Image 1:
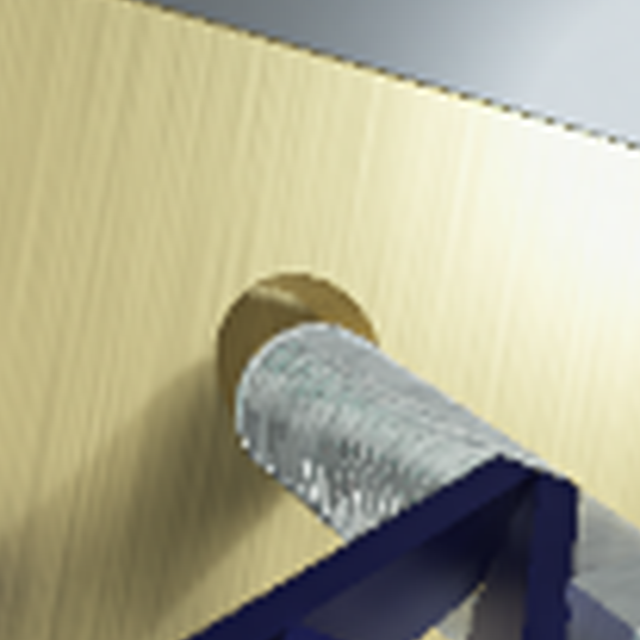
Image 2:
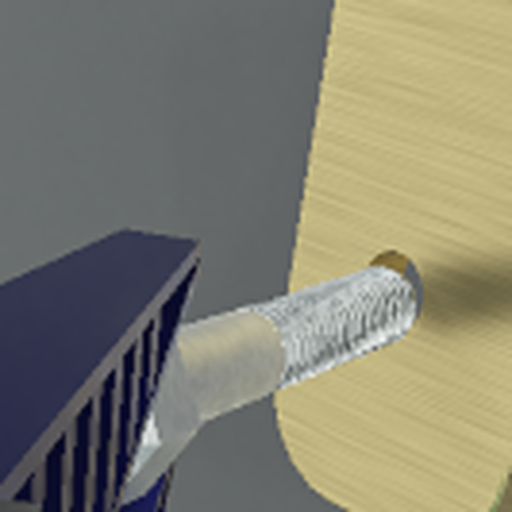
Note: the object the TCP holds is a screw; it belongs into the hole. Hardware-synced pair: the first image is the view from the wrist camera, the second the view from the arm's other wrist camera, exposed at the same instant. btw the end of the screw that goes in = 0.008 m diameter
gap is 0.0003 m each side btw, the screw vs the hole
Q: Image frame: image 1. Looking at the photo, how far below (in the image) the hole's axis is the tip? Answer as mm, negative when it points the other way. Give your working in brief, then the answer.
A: Tip at (312, 402), hole at (299, 361)
Gap along the axis ≈ 3.7 mm
Pushed straight in, it lands at (287, 407)
Its miss has a component of 42.4 px toward the bottom of the picture
Scale that way ≈ 20.58 px/mm
Offset = 42.4 / 20.58 = 2.1 mm
=> 2.1
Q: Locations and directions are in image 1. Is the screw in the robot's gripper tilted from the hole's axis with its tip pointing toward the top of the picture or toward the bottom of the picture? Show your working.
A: Tip at (312, 402)
30 mm back along its center line: (559, 598)
If it were straight, that would be at (585, 349)
The difference has a component of 238.2 px toward the bottom of the picture
At about 26.9 px/mm, that's 238.2 / 26.9 = 8.9 mm
Its back end leans asin(8.9 / 30) = 17° that way, so its tip points toward the top of the picture
=> Up
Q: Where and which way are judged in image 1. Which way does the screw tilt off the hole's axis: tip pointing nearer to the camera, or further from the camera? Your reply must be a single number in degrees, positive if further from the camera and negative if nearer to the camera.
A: 5
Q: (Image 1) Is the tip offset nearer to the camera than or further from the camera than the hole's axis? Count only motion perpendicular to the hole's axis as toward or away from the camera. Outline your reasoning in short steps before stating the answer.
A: Image 1: tip at (312, 402), hole at (299, 361)
Image 2: tip at (382, 305), hole at (392, 292)
Let g be the gap along the axis, d the offset away from image 1's camera, and s the offset downward in image 1
s ≈ 2.1 mm
In image 1 it looks 0.1 mm out along the axis: 0.34 g + 0.94 d - 0.02 s = 0.1
In image 2 it looks 1.2 mm out along the axis: 0.71 g + 0.01 d - 0.71 s = 1.2
Solving: g = 3.8 mm, d = -1.2 mm
=> Nearer
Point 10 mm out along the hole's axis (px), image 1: (371, 344)
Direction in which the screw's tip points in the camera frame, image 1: [-0.43, -0.34, 0.84]
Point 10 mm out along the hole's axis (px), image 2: (319, 304)
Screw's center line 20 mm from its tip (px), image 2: (276, 343)
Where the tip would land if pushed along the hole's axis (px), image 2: (408, 300)
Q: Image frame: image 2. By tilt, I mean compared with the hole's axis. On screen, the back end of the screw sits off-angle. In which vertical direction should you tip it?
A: Up
